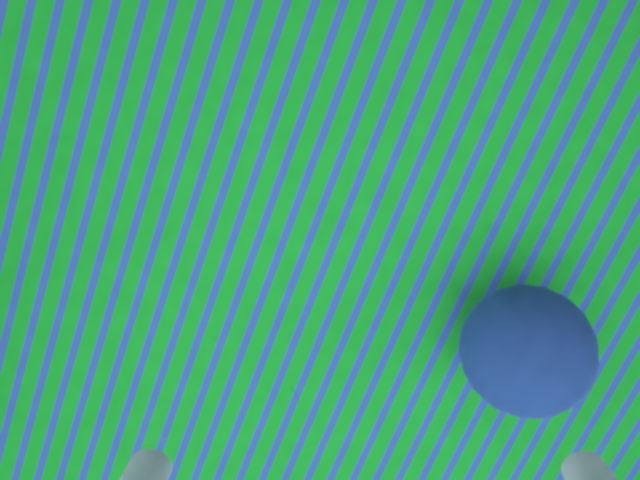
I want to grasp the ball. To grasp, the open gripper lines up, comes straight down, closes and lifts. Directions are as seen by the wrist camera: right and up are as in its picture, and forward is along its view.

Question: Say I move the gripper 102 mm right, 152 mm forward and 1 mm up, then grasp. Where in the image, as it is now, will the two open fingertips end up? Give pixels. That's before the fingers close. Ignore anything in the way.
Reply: [432, 350] and [627, 351]

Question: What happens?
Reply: It's held firmly, and lifts cleanly.
